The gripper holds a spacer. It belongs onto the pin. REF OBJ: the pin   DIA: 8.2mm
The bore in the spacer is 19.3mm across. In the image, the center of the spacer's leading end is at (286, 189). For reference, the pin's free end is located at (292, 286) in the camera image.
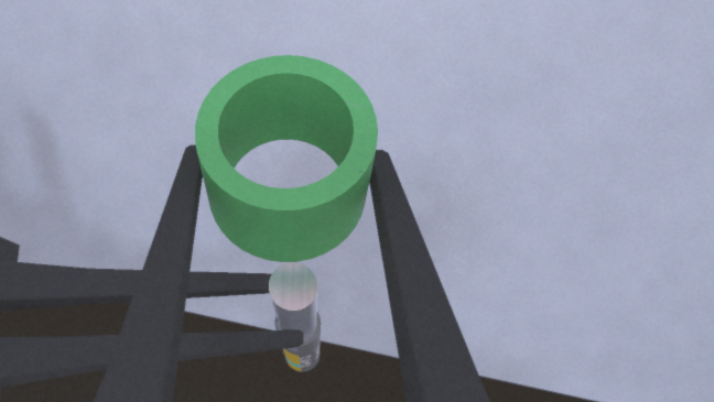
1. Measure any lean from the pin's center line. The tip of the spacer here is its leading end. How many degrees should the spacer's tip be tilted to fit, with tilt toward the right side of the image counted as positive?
2°

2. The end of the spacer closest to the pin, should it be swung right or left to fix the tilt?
It should be swung right.

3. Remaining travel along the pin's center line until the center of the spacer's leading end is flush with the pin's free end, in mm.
Unclear when looking along the axis: roughly 5 to 19 mm. A look from the side would settle it.

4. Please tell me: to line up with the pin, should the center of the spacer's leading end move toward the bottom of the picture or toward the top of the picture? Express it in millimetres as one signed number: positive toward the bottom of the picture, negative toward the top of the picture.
14.5

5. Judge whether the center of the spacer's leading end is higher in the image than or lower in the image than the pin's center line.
Higher

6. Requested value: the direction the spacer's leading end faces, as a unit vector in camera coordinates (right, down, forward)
[0.09, 0.48, 0.87]

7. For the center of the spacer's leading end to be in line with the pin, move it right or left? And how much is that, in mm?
0.3 mm right

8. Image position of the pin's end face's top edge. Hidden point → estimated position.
(292, 262)

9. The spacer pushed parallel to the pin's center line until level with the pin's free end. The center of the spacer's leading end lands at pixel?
(287, 204)

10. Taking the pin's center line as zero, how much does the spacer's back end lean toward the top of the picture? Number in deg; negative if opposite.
8

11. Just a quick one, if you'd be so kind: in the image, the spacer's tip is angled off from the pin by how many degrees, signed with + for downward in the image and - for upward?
+8°
